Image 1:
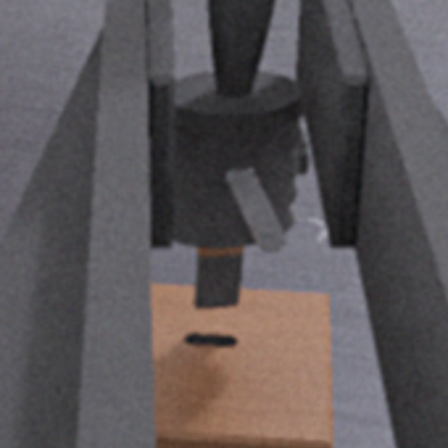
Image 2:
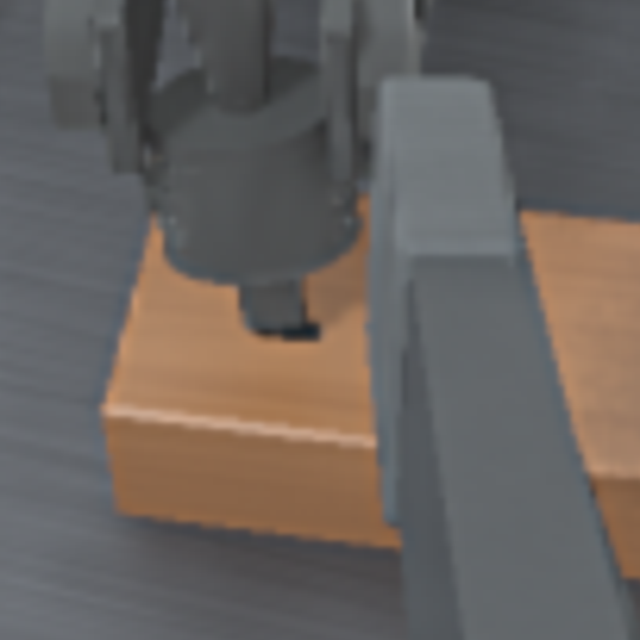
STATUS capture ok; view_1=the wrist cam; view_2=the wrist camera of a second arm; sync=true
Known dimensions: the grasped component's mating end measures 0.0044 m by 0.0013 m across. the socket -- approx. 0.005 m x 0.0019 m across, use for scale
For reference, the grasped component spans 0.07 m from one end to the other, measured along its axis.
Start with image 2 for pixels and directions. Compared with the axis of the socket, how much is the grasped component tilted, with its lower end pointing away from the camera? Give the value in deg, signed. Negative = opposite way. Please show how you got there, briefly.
If it were straight, the grasped component would be seen about 37° from end-on
It's seen about 37° from end-on
Its top leans 37 - 37 = 0°
So: 0
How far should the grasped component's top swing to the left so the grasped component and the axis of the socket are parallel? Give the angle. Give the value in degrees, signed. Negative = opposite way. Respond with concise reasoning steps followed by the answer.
Lower end at [275, 321]
20 mm back along its center line: [246, 128]
If it were straight, that would be at [258, 129]
The difference has a component of 12.5 px to the left
At about 16.16 px/mm, that's 12.5 / 16.16 = 0.8 mm
Its top leans asin(0.8 / 20) = 2° that way, so its lower end points to the right
So: -2
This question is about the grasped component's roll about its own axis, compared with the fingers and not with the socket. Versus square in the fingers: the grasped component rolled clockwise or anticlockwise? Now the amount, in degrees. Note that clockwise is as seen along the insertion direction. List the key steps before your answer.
Across its lower end, its midline runs from [242, 325] to [307, 316]
Square in the fingers, that would run from [242, 320] to [307, 321]
So it's rolled about 12° anticlockwise
So: Anticlockwise, 12°
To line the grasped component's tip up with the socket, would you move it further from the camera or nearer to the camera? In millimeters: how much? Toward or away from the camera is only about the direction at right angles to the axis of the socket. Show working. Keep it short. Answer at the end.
Image 2: lower end at [275, 321], socket at [286, 328]
Image 1: lower end at [216, 304], socket at [210, 340]
Let g be the gap along the axis, d the offset away from image 2's camera, and s the offset to the right in image 2
s ≈ -0.7 mm
In image 2 it looks 0.6 mm out along the axis: 0.6 g + 0.8 d = 0.6
In image 1 it looks 3.2 mm out along the axis: 0.78 g - 0.61 d - 0.14 s = 3.2
Solving: g = 2.9 mm, d = -1.4 mm
So: Further, 1.4 mm
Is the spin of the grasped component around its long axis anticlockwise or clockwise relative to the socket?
Anticlockwise
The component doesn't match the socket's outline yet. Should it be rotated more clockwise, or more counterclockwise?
It should be rotated more clockwise.
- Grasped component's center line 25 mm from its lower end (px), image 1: [236, 65]
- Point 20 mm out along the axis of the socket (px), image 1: [216, 154]
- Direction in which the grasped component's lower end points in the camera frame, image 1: [-0.04, 0.88, 0.47]
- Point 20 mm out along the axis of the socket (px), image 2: [271, 140]
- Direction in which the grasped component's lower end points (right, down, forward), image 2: [0.09, 0.65, 0.76]
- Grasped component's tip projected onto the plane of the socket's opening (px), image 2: [277, 346]
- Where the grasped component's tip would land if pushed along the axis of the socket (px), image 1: [215, 329]
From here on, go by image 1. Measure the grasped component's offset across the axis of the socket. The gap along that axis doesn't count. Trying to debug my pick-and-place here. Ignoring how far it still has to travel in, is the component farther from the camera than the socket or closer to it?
Farther
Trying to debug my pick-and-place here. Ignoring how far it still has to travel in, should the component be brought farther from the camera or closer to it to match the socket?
Closer
